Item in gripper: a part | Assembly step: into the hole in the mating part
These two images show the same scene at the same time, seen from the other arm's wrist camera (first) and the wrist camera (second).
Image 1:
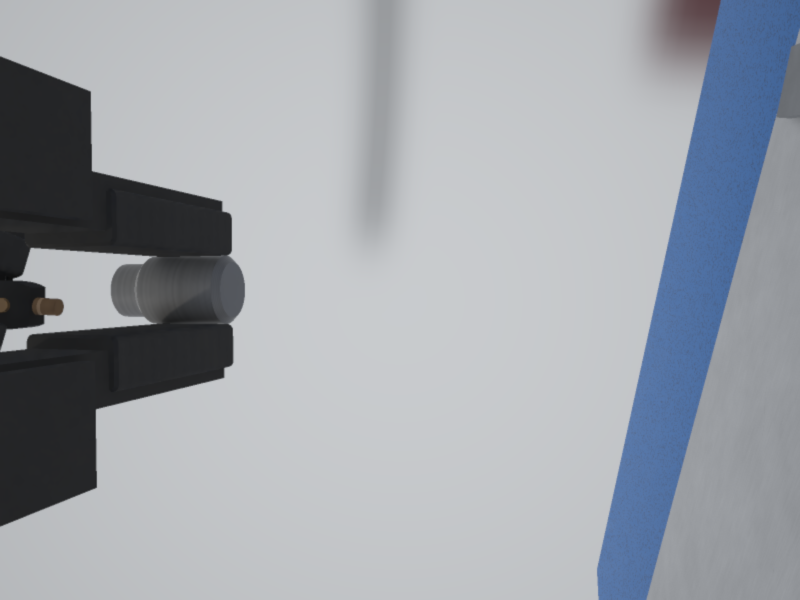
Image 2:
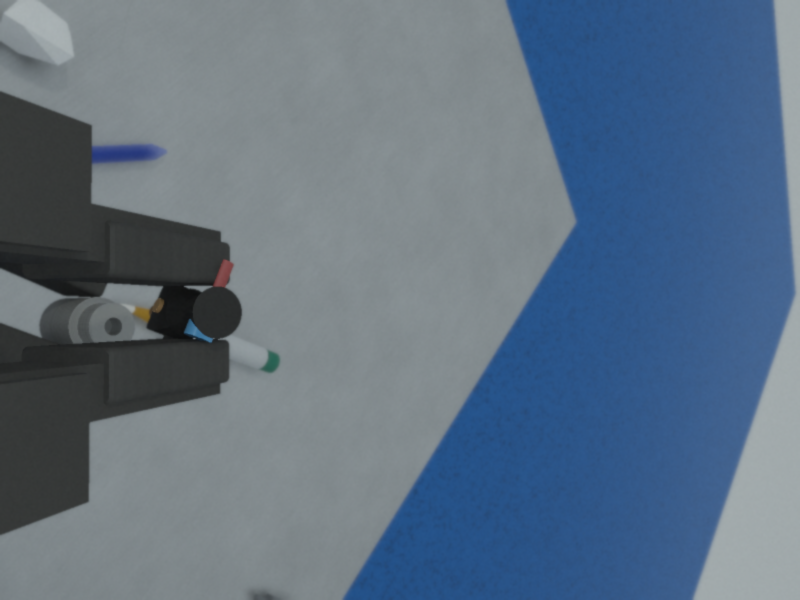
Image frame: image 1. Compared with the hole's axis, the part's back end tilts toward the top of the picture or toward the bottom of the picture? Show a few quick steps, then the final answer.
Tip at [59, 307]
10 mm back along its center line: [16, 304]
If it were straight, that would be at [21, 307]
The difference has a component of 2.6 px toward the top of the picture
At about 4.37 px/mm, that's 2.6 / 4.37 = 0.6 mm
Its back end leans asin(0.6 / 10) = 3° that way, so its tip points toward the bottom of the picture
Answer: up

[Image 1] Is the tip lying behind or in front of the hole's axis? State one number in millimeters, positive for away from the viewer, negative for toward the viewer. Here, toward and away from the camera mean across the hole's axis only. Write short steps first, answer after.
Image 1: tip at [59, 307], hole at [125, 290]
Image 2: tip at [157, 312], hole at [113, 326]
Let g be the gap along the axis, d the offset away from image 1's camera, and s the offset downward in image 1
s ≈ 3.7 mm
In image 1 it looks 14.0 mm out along the axis: 0.83 g - 0.56 d + 0.01 s = 14.0
In image 2 it looks 9.0 mm out along the axis: 0.46 g + 0.84 d + 0.28 s = 9.0
Solving: g = 17.0 mm, d = 0.2 mm
Answer: 0.2

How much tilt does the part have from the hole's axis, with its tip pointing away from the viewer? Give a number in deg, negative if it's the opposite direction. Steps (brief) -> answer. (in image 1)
Tip at [59, 307]
10 mm back along its center line: [16, 304]
If it were straight, that would be at [21, 307]
The difference has a component of 5.3 px toward the viewer
At about 3.4 px/mm, that's 5.3 / 3.4 = 1.6 mm
Its back end leans asin(1.6 / 10) = 9° that way, so its tip points away from the viewer
Answer: 9
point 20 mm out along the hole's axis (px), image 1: [47, 291]
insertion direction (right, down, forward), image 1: [0.98, 0.00, -0.20]
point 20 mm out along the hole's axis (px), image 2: [157, 327]
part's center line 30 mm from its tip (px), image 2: [216, 312]
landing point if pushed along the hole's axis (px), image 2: [119, 312]
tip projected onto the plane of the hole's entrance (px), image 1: [126, 307]

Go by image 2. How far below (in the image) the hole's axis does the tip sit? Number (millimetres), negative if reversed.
-3.4

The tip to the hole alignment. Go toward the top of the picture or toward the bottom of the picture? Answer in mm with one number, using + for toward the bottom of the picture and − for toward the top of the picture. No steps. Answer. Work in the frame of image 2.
3.4

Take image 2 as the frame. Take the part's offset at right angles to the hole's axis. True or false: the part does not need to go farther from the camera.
True
